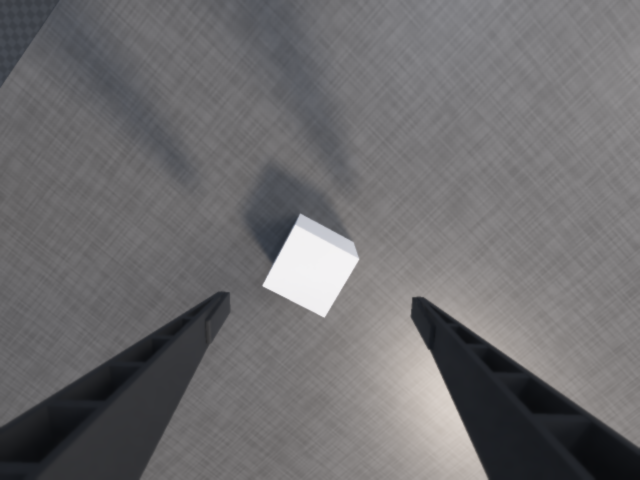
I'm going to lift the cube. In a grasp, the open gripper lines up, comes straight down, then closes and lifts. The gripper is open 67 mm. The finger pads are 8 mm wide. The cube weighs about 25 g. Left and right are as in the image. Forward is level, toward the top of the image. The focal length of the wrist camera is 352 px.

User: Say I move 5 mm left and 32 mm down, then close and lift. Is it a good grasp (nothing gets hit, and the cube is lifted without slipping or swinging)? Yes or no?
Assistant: Yes

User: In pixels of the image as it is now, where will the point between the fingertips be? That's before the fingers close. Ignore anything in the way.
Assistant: [311, 275]

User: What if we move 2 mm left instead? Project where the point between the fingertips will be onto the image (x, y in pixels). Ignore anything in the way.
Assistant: [315, 304]

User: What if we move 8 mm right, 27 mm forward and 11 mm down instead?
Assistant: [341, 228]

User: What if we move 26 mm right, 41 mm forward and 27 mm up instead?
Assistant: [418, 203]

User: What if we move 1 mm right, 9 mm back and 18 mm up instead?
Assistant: [323, 352]
